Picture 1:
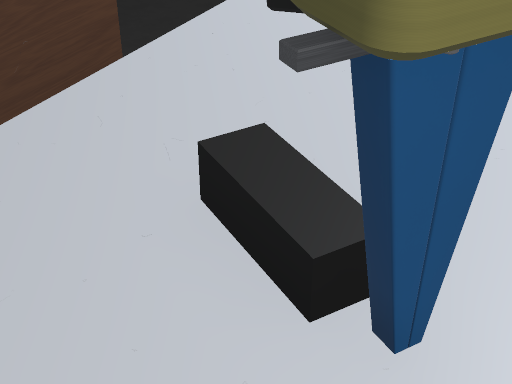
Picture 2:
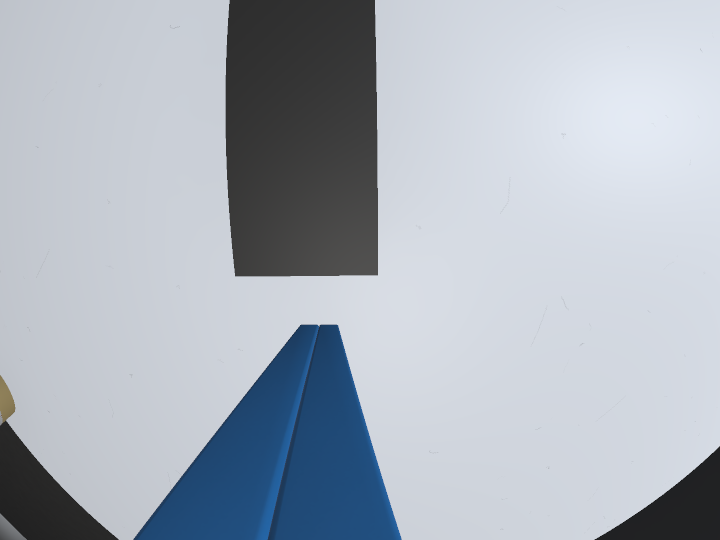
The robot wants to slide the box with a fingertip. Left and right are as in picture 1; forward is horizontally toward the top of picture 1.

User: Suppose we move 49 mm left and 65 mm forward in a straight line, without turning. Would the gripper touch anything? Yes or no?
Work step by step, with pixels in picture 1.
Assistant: Path of the gripper's tip: (396, 339) to (262, 232)
Height above the table: 9 mm to 9 mm
After 24 mm, a finger hits the box at (325, 253).
Answer: Yes
